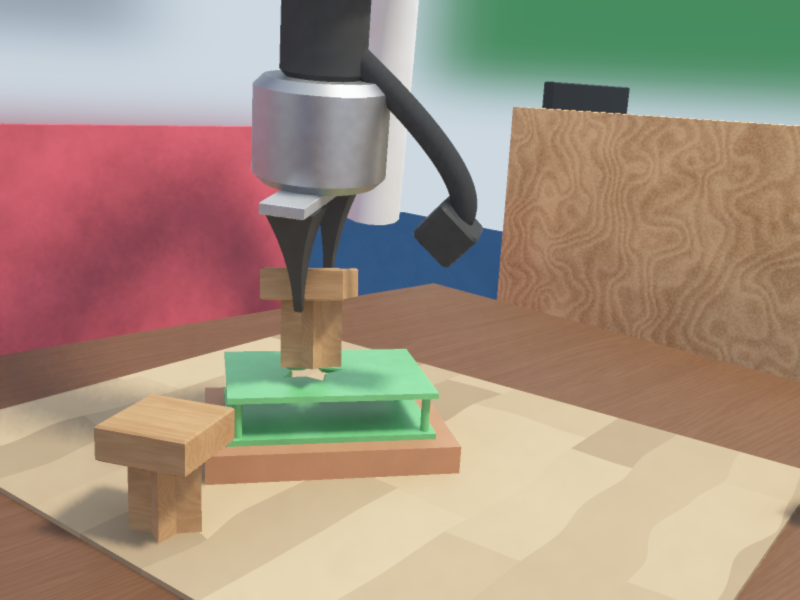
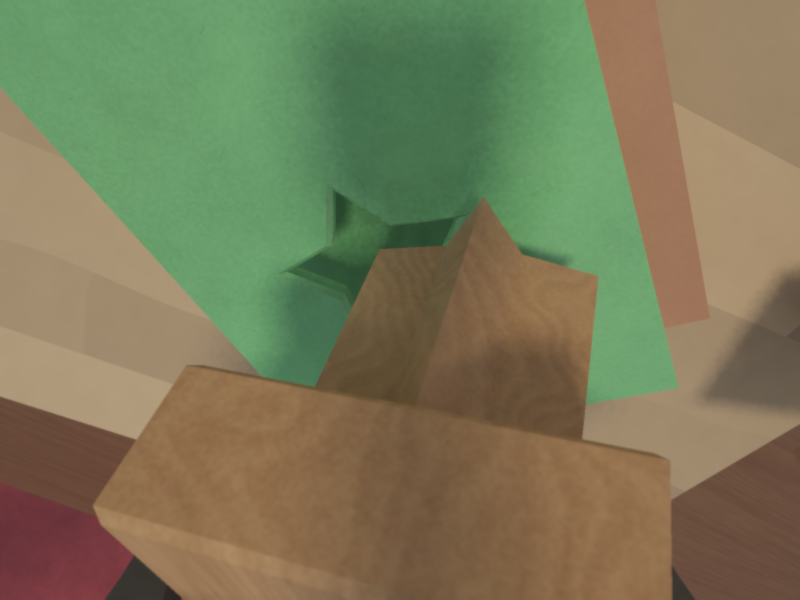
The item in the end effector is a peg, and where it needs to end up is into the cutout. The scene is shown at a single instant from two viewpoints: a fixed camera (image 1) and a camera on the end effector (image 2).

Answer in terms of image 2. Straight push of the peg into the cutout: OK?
Not yet. Swing the peg's rear end 10° to the right and 5° nearer to the camera, pivoting on its tip. Turn it 20° anticlockwise, as seen from its rear end. Shift the peg 17.5 mm to the left and 7.0 mm further from the camera. Then push it straight in.
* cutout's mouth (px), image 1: (309, 370)
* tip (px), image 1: (310, 365)
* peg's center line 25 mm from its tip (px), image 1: (310, 321)
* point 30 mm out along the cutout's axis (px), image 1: (311, 320)
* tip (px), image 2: (483, 287)
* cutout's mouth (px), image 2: (380, 272)
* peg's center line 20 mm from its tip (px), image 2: (455, 388)
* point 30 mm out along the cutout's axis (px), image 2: (353, 407)
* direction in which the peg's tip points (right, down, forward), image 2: [0.29, -0.71, 0.64]
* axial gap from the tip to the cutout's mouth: 9.0 mm
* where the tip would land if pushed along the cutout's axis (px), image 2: (483, 252)
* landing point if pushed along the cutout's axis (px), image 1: (309, 381)
